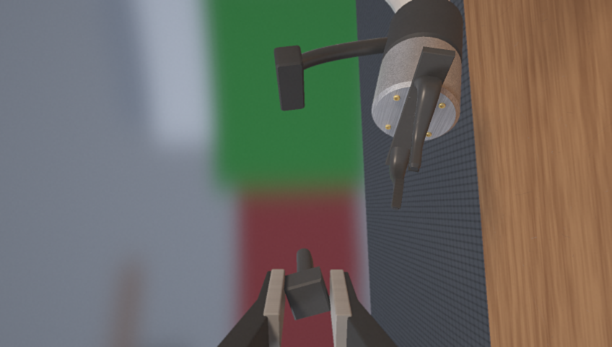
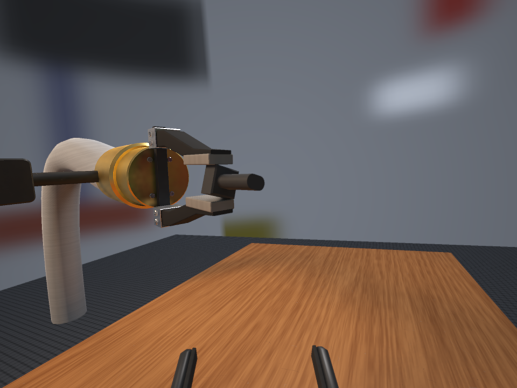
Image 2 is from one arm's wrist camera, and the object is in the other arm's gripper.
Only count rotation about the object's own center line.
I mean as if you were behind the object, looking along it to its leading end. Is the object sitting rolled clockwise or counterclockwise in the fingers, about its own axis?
Counterclockwise
